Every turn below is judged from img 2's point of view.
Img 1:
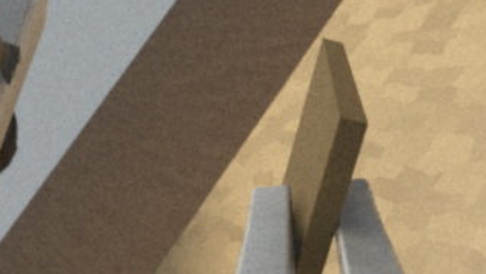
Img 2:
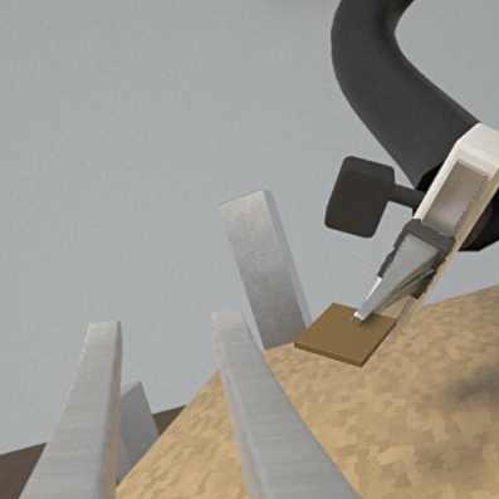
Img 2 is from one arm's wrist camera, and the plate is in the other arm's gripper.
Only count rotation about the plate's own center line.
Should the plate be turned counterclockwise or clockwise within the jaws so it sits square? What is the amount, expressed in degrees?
clockwise, 20°
